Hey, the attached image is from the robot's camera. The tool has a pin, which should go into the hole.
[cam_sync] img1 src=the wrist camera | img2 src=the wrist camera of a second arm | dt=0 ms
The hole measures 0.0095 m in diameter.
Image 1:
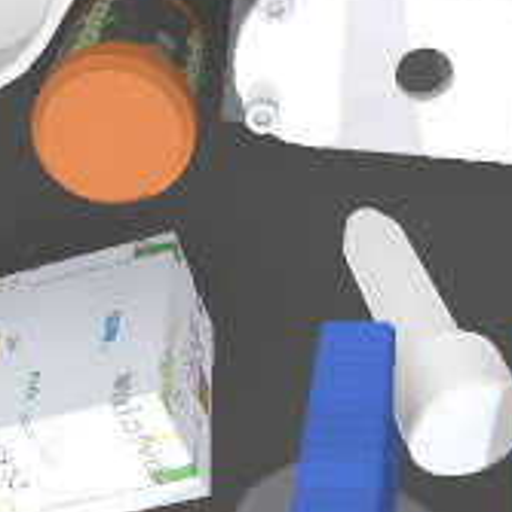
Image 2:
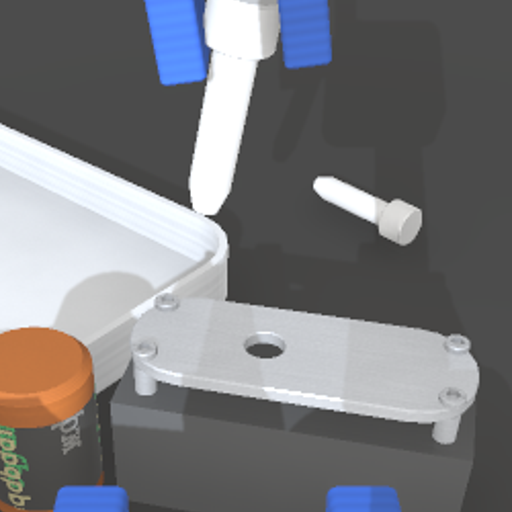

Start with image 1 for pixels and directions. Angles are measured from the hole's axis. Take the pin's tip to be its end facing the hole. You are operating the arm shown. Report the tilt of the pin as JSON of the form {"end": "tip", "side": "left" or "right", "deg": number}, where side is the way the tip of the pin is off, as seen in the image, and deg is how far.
{"end": "tip", "side": "left", "deg": 9}
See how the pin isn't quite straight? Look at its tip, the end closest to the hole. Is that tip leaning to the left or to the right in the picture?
Left
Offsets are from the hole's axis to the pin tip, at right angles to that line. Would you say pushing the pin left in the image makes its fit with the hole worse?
Yes
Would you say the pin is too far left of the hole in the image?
Yes
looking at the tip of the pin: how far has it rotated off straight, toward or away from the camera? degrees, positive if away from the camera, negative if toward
-2°
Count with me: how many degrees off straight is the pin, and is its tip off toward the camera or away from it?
2 degrees, toward the camera.
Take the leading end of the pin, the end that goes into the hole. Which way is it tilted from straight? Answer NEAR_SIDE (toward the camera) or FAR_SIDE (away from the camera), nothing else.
NEAR_SIDE
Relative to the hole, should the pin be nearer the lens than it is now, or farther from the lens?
Nearer
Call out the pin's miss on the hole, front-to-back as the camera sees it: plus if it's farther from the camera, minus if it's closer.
+2.2 mm
